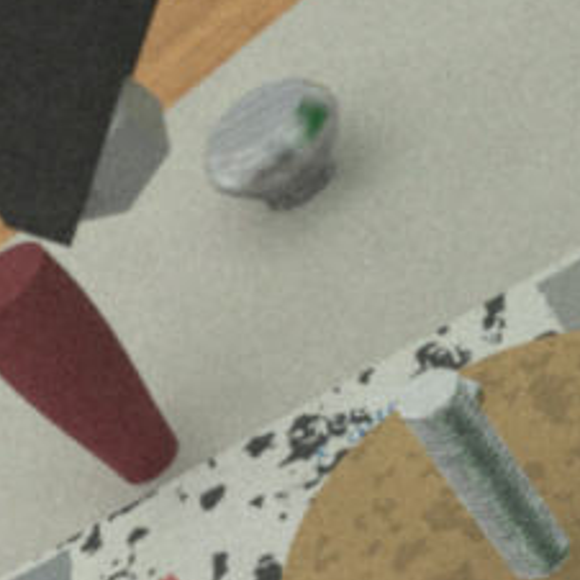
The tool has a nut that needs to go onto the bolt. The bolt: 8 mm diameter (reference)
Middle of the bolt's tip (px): (426, 391)
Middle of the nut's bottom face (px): (120, 164)
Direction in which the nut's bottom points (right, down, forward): [0.73, 0.38, 0.56]
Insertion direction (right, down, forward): [0.61, 0.63, 0.48]
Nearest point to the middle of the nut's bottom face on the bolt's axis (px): (219, 92)
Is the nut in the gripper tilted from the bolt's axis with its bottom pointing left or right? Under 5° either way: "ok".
Right
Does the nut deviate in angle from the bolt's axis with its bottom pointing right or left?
Right
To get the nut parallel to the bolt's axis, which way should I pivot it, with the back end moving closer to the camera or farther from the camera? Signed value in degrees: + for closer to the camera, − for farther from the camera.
-11.1
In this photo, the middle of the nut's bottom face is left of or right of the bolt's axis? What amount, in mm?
Left, 11.9 mm
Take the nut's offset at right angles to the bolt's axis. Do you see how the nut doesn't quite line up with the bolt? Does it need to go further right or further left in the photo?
It needs to go further right.
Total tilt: 16.7°
